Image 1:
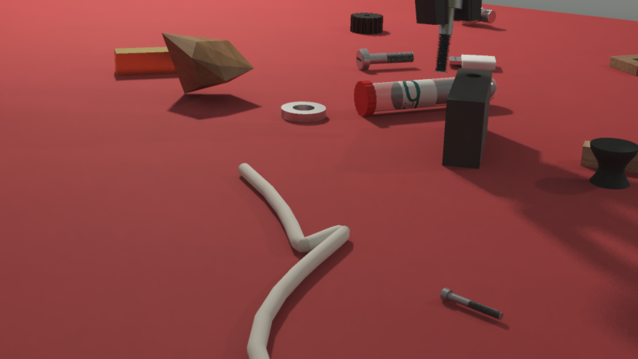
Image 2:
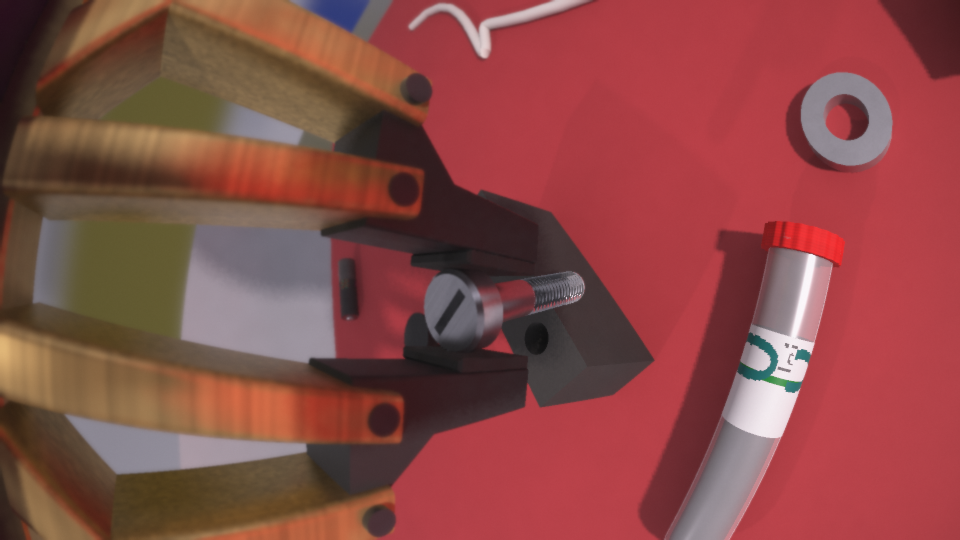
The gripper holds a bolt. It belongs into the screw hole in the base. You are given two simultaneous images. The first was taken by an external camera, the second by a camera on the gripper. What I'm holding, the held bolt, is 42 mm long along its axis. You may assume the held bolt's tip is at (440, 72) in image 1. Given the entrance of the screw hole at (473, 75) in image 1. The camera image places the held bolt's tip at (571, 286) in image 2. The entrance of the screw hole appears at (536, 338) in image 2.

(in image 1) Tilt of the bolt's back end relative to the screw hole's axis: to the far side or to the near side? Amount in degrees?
15° to the far side
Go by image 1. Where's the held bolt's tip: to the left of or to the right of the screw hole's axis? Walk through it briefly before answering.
Leading end at (440, 72), screw hole at (473, 75)
Gap along the axis ≈ 1.1 mm
Pushed straight in, it lands at (440, 74)
Its miss has a component of 32.9 px left
Scale that way ≈ 1.79 px/mm
Offset = 32.9 / 1.79 = 18.4 mm
Answer: left
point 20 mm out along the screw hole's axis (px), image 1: (476, 40)
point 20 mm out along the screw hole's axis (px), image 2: (478, 336)
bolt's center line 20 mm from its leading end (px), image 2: (524, 297)
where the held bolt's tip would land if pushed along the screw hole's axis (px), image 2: (574, 287)
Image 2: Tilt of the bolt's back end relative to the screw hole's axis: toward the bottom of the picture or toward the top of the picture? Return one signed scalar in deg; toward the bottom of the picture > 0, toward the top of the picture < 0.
+12
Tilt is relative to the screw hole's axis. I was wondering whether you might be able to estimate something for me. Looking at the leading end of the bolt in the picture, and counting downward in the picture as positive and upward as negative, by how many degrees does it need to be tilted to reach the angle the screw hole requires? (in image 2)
+12°
